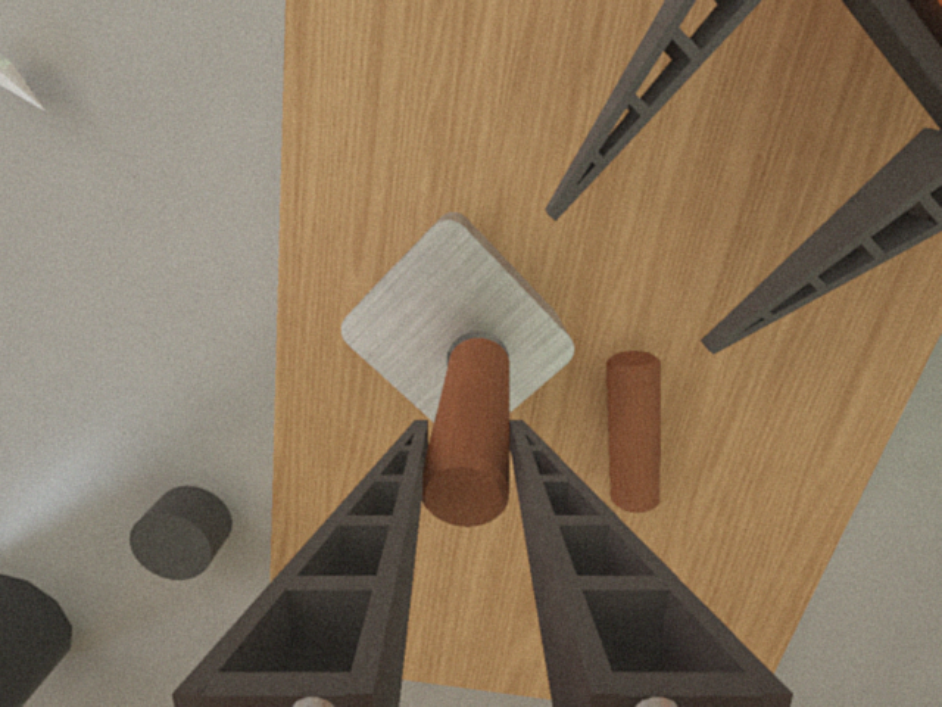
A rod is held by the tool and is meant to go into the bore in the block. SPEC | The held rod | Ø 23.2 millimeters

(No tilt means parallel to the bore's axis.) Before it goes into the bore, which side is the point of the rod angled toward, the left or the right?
It's angled toward the right.
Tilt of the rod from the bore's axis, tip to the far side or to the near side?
near side
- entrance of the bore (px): [477, 361]
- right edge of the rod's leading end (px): [504, 364]
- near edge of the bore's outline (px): [477, 330]
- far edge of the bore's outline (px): [478, 390]
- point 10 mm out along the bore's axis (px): [477, 370]
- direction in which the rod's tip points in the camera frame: [0.09, -0.44, 0.89]
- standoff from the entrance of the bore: 5.0 mm
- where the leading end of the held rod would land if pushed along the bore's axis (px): [479, 359]
